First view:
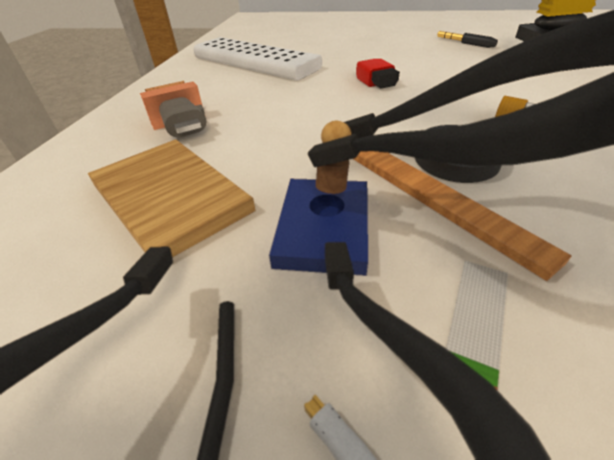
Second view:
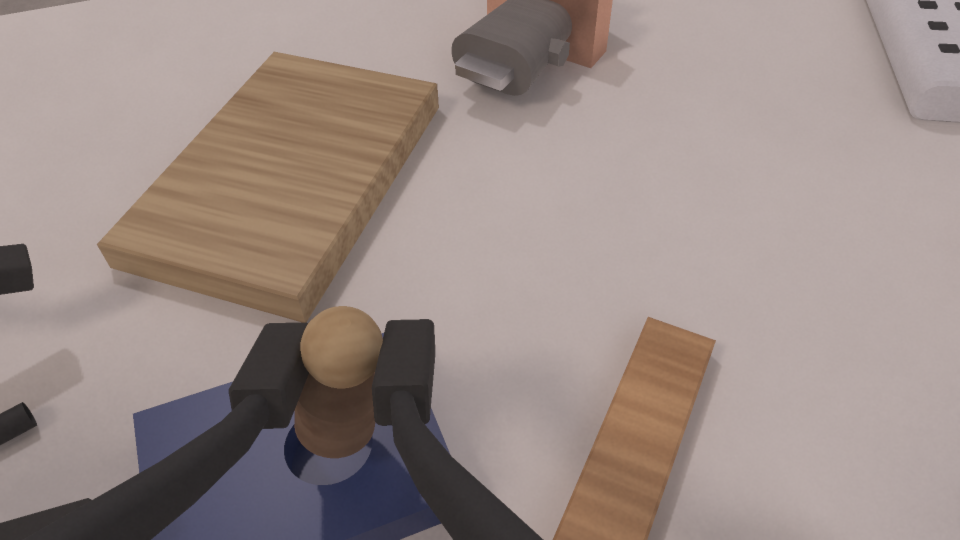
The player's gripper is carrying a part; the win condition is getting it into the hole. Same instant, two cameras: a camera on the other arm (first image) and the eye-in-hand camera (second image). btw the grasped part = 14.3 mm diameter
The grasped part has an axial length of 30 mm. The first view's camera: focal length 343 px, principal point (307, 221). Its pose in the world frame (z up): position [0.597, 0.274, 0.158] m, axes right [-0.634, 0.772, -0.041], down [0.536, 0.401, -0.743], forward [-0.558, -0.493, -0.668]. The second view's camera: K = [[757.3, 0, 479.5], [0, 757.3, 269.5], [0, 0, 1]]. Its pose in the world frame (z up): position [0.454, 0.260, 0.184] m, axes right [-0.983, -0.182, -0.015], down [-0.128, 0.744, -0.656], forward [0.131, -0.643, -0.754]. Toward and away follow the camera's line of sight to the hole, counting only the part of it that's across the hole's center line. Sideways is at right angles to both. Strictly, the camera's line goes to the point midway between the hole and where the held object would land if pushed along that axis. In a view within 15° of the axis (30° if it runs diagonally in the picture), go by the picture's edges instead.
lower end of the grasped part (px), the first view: (330, 187)
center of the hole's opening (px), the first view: (326, 205)
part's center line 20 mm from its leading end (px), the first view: (335, 145)
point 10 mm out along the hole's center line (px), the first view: (326, 188)
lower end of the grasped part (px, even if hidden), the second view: (335, 423)
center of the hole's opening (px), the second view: (328, 443)
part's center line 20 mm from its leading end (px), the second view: (341, 361)
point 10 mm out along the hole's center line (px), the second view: (319, 416)
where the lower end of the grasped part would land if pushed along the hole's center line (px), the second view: (342, 446)
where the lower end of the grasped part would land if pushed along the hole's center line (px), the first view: (330, 202)
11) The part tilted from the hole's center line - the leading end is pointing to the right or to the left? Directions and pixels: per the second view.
left
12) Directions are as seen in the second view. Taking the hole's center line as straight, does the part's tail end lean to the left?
no
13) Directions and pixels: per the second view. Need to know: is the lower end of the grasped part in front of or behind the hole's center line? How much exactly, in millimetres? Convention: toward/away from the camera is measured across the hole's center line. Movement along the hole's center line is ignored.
in front, 1.7 mm
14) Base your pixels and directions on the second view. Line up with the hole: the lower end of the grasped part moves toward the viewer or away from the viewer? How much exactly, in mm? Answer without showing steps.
away, 1.7 mm
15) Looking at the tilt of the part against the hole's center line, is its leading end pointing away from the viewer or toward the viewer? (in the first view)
toward
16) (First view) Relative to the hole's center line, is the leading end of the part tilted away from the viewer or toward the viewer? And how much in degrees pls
toward, 10.7°
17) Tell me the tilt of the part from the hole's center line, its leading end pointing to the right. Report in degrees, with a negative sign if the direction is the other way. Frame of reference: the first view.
-5.0
